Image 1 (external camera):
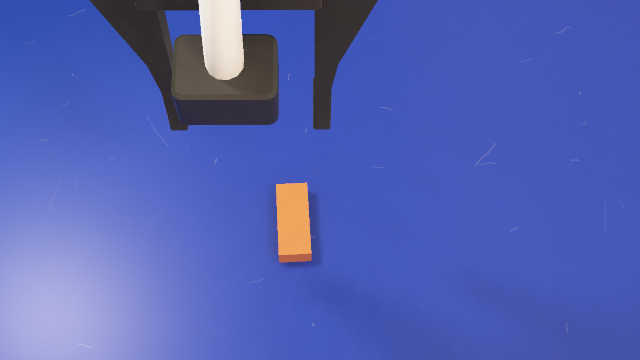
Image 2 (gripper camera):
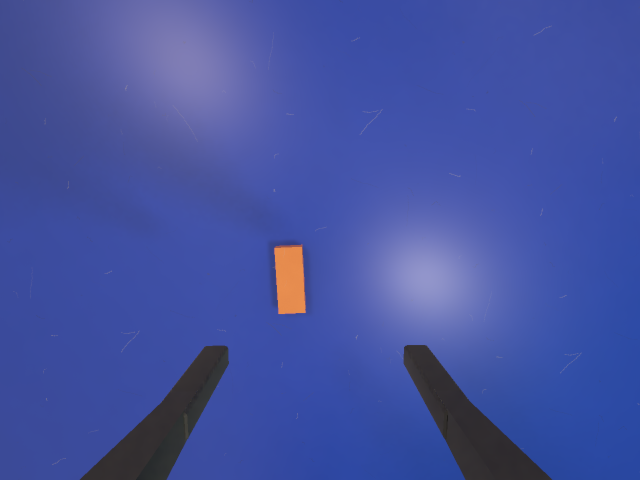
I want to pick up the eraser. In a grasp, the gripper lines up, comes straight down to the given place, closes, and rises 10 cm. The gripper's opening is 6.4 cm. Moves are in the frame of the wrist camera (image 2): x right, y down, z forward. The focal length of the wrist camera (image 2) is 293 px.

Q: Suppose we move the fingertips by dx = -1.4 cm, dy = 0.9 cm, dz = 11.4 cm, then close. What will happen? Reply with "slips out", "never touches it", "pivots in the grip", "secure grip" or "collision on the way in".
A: secure grip

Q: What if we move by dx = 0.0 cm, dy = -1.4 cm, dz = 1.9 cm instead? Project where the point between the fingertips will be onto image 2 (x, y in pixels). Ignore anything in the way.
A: (316, 306)

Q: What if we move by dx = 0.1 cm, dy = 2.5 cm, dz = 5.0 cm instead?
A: (319, 366)
